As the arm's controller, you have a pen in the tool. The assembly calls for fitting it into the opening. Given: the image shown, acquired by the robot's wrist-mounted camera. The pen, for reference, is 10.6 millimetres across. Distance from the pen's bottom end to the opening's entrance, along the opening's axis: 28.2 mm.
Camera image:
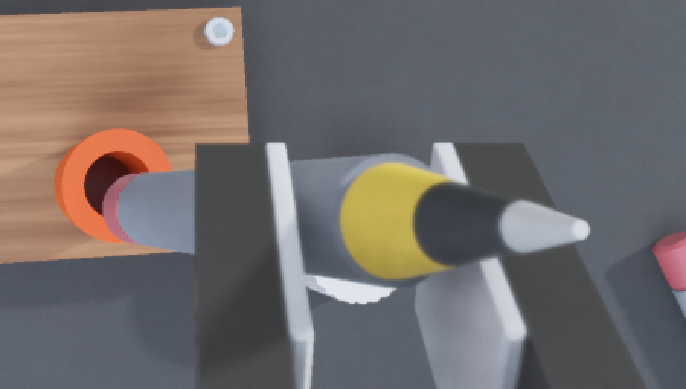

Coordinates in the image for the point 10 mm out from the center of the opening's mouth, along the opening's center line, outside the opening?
(123, 185)
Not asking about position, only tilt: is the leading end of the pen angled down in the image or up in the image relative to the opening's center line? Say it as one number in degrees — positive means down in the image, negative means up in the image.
0.7
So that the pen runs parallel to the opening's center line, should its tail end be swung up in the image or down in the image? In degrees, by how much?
0.7° down
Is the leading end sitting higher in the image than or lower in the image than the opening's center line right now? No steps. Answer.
lower
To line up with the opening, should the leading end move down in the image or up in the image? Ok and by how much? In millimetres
3.4 mm up
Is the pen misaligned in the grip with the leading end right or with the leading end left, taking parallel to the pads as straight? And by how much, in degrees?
15.4° left
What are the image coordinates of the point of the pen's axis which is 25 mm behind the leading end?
(177, 210)
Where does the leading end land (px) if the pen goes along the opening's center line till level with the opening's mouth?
(119, 204)
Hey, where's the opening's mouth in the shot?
(118, 185)
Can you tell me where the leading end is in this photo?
(134, 208)
